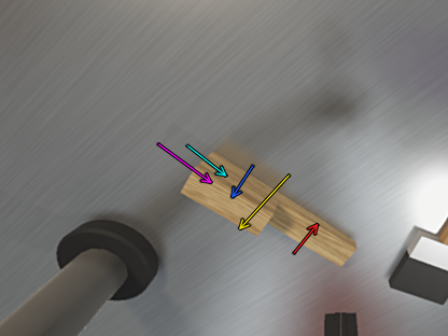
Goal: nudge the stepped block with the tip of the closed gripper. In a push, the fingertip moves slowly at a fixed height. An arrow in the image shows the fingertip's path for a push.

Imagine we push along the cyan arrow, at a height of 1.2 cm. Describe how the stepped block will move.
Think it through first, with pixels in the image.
The push goes from (187, 145) to (225, 175).
In the image, it goes mostly right.
The center of mass is at (259, 205).
The push's line passes through the center of mass.
Pushing right, through the center of mass, slides it with almost no turn.
Answer: It slides along with almost no turn.
